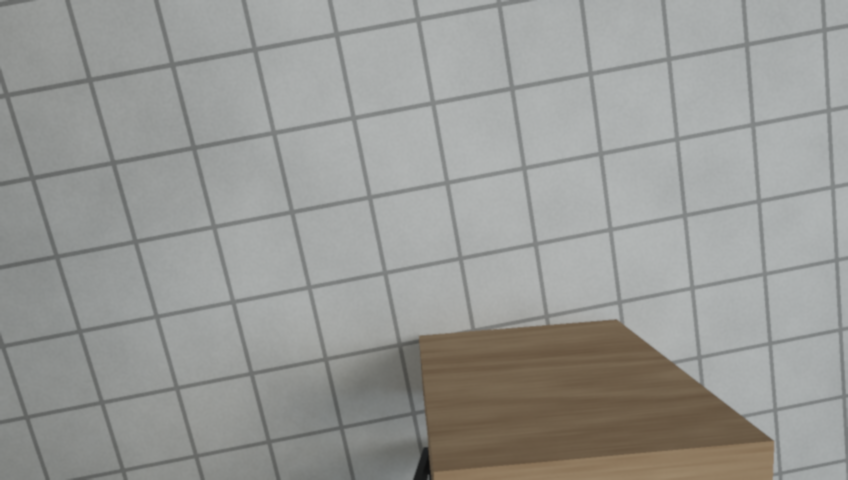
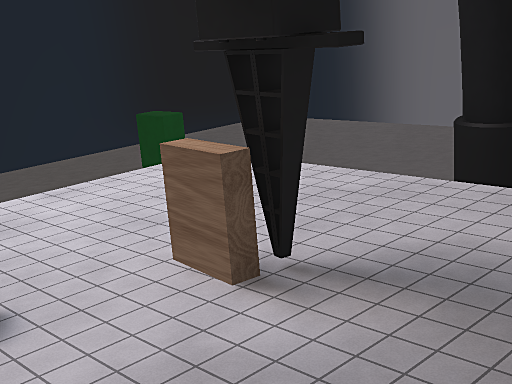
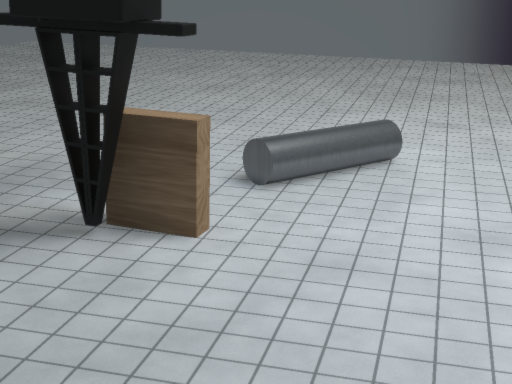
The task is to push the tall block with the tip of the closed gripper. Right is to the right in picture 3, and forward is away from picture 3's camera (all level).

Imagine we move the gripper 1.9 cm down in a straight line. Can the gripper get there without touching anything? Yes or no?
No
